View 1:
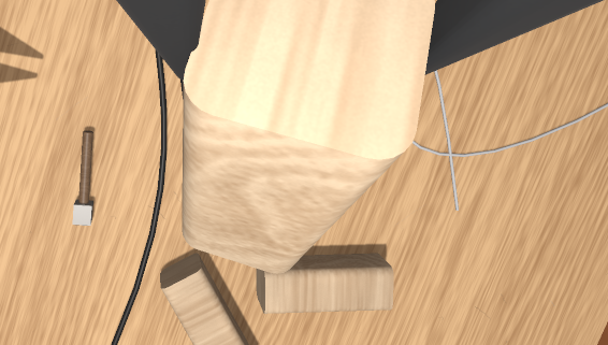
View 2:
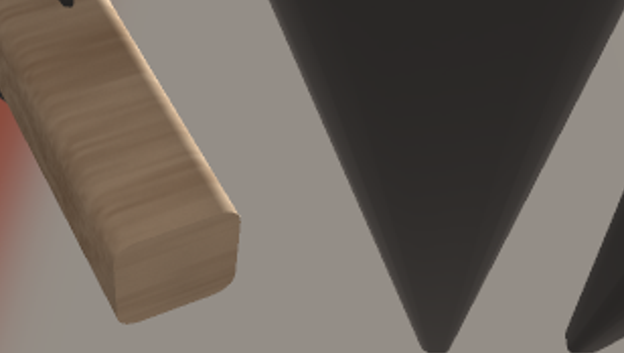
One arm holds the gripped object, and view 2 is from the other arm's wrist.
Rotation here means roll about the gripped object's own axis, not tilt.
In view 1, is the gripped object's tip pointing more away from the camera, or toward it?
Away
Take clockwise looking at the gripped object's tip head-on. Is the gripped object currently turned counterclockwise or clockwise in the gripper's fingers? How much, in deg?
Counterclockwise, 18.2 degrees
